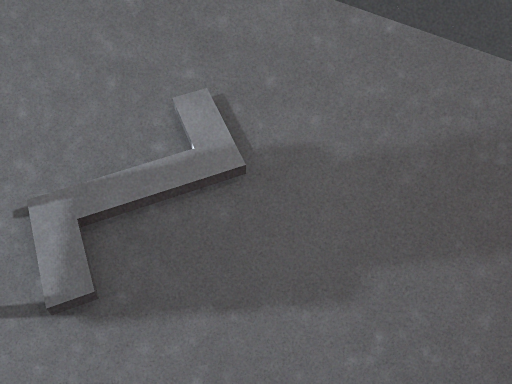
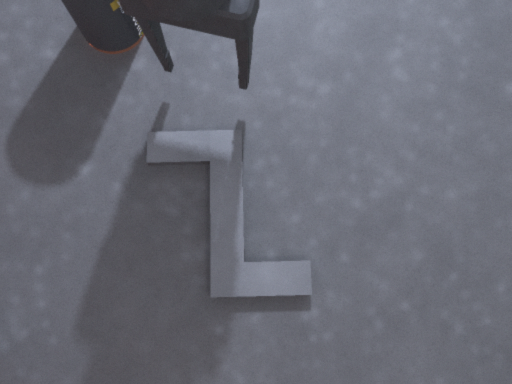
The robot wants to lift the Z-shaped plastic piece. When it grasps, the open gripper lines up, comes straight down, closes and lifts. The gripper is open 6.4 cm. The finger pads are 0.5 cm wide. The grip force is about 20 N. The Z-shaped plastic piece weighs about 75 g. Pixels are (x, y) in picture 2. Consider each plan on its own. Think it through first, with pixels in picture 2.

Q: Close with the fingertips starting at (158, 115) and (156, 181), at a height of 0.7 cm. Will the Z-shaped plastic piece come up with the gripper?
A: Way in: clear.
The fingers overlap it by 0.4 cm from their tips.
Width at the pads: 2.9 cm
Once gripped, the pads press on it head-on.
Weight: about 75 g
Center of mass: (227, 211), 8.9 cm horizontally from the middle of where it's gripped
The pads can hold that.
Answer: Yes

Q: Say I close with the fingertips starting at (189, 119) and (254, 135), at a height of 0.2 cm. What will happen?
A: Way in: clear.
The fingers overlap it by 0.8 cm from their tips.
They only catch its edge, so the first finger pushes it aside.
Answer: A finger catches its edge, and pushes it aside.

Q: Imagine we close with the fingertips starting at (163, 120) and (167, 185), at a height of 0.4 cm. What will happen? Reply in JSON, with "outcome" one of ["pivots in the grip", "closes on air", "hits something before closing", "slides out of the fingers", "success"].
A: Way in: clear.
The fingers overlap it by 0.6 cm from their tips.
Width at the pads: 2.9 cm
Once gripped, the pads press on it head-on.
Weight: about 75 g
Center of mass: (227, 211), 8.4 cm horizontally from the middle of where it's gripped
The pads can hold that.
Answer: {"outcome": "success"}
